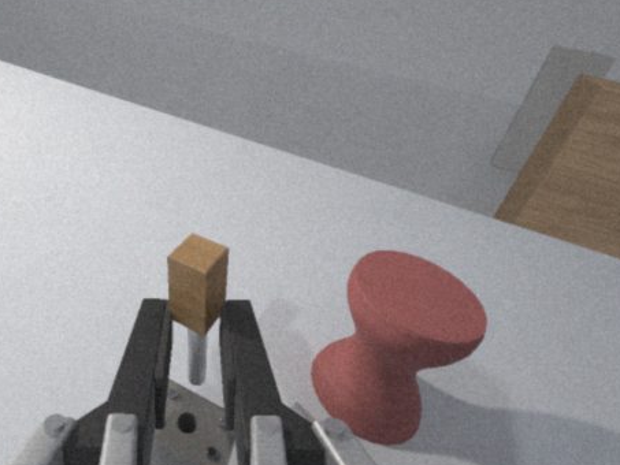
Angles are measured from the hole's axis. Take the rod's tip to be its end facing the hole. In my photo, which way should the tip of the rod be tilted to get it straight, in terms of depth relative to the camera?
Toward the camera

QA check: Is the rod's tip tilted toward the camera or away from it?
The tip is tilted 1.7° away from the camera.

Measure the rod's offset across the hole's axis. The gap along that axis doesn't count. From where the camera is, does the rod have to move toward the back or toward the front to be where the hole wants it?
front

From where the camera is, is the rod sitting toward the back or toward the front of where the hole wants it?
back

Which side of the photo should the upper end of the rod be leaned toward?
The right.

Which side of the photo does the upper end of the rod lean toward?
The left.
